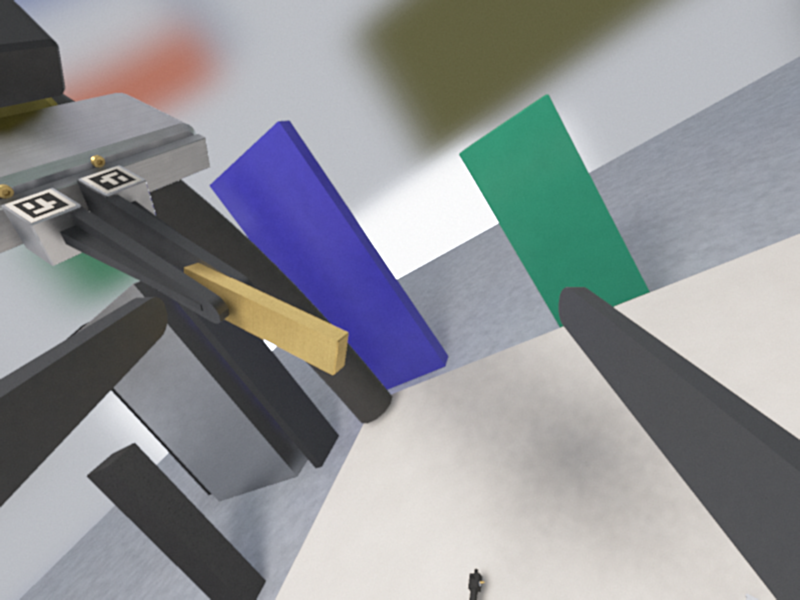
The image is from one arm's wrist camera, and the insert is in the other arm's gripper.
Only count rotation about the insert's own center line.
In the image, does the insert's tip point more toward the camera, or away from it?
Toward
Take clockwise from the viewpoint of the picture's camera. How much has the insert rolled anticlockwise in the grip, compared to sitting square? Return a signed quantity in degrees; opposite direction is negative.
-14
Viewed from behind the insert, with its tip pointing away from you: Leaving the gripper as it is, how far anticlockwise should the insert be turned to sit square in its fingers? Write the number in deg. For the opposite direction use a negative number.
-14
